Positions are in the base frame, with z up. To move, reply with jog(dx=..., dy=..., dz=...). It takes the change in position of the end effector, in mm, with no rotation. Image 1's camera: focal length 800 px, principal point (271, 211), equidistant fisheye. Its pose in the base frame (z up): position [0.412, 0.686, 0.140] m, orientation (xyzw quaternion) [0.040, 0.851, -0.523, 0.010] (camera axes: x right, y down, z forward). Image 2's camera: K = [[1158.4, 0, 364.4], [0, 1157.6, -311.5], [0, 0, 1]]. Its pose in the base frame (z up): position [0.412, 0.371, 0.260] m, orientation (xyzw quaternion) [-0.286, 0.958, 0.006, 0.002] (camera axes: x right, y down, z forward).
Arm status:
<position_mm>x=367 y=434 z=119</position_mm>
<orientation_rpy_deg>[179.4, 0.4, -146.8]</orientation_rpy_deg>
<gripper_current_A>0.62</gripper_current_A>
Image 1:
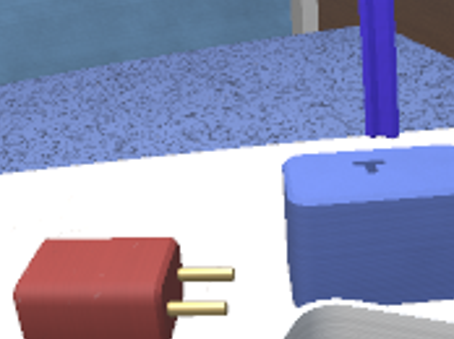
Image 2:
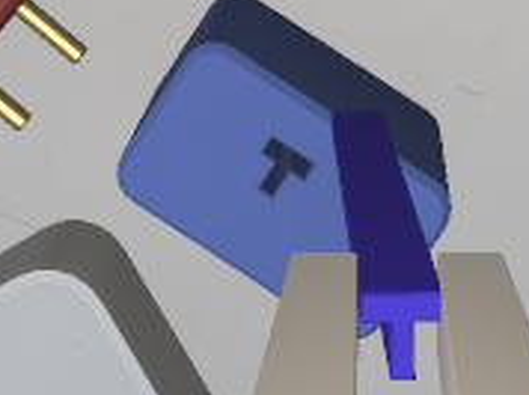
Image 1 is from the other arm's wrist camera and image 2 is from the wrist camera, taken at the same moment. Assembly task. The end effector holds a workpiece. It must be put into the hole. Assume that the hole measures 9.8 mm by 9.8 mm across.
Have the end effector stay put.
jog(dx=0, dy=0, dz=0)
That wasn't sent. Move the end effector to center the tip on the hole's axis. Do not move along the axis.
jog(dx=8, dy=15, dz=0)
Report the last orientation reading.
[179.4, 0.4, -146.8]
